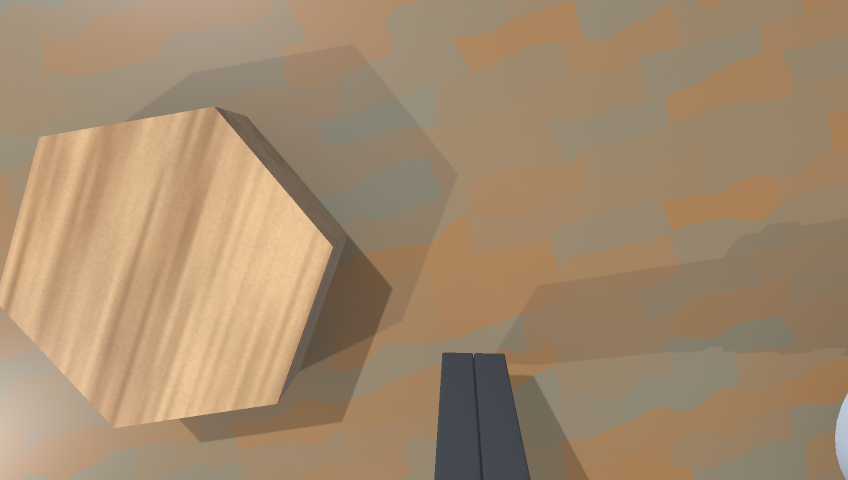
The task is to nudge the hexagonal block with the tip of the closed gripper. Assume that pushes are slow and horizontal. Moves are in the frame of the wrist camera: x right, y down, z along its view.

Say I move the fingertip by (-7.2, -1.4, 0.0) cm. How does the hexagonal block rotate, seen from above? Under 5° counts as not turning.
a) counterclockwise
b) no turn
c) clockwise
c
